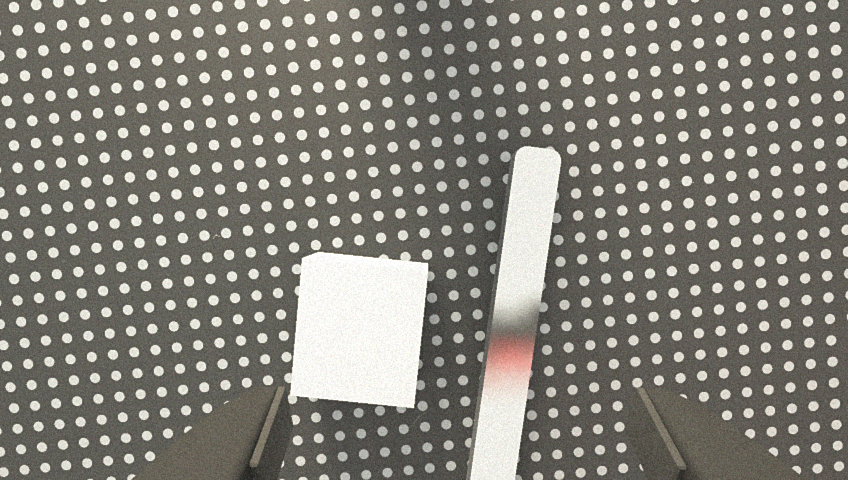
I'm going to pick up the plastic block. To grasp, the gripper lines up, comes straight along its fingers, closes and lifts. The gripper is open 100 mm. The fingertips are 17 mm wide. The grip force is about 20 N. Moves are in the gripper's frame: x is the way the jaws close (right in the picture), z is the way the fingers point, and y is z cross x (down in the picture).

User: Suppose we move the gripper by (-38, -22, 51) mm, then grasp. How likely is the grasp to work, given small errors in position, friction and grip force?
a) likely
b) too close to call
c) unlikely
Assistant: c

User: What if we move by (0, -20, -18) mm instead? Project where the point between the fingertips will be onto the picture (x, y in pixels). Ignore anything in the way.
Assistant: (467, 409)

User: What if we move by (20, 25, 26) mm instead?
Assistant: (506, 400)

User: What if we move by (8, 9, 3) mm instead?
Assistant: (483, 420)
